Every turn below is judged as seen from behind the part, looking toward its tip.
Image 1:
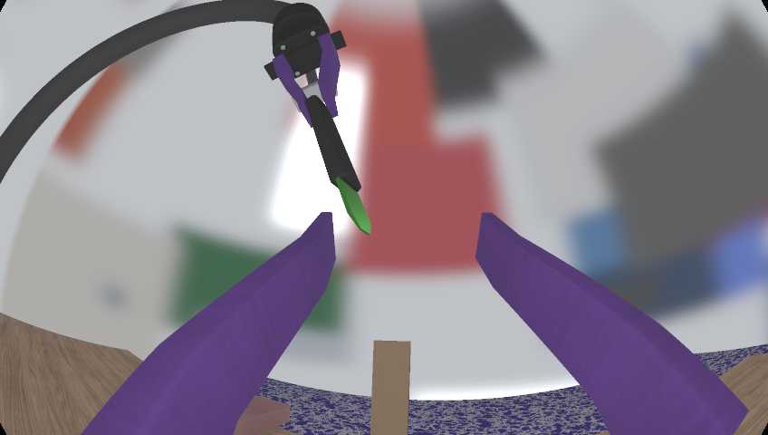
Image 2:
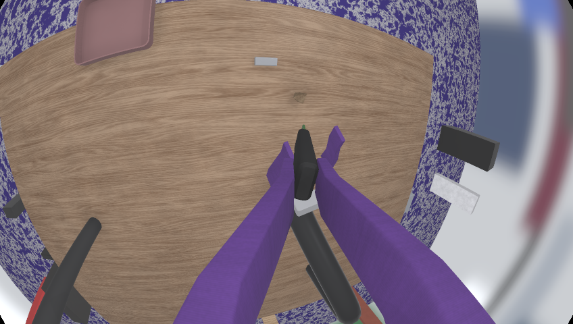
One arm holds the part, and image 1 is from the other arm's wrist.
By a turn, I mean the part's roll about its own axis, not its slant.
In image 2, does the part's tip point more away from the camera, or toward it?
Away
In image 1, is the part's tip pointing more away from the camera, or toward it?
Toward
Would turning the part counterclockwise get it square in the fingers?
Yes
